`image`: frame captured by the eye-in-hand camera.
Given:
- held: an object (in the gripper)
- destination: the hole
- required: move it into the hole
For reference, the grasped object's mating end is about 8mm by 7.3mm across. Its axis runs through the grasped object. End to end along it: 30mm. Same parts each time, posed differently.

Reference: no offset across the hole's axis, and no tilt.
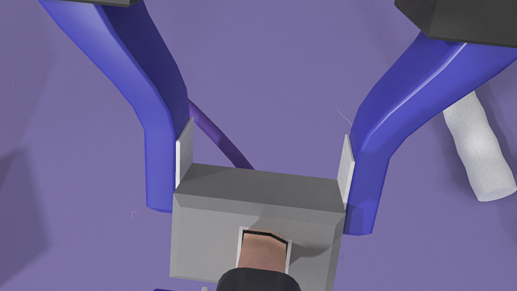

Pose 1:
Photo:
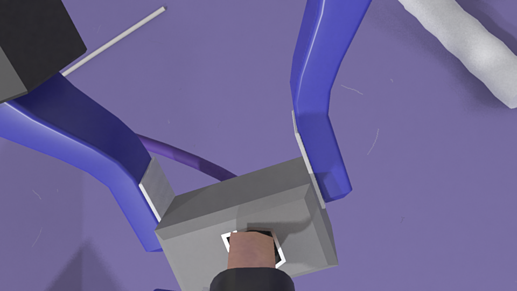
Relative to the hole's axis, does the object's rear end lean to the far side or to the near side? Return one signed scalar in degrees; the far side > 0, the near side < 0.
1.2
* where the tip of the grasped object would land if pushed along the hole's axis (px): [253, 244]
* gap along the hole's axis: 2 mm

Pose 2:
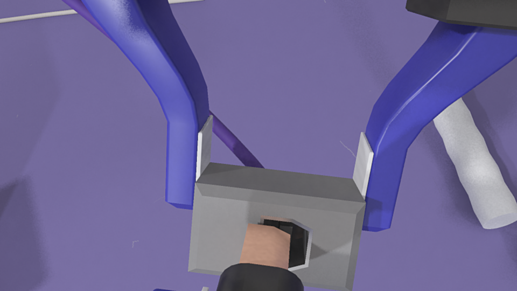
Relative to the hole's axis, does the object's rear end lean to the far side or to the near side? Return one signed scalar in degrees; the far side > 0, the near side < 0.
11.5
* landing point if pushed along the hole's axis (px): [267, 242]
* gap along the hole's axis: 1 mm

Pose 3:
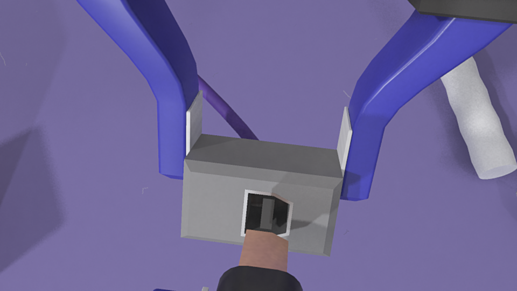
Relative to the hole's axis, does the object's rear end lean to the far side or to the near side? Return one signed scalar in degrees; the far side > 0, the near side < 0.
0.0
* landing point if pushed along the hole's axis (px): [269, 226]
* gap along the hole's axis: 9 mm

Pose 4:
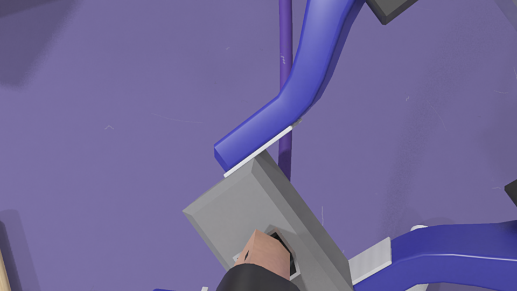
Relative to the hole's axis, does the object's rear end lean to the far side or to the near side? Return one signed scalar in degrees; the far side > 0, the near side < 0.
9.6
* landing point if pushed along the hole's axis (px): [265, 251]
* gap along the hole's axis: 2 mm
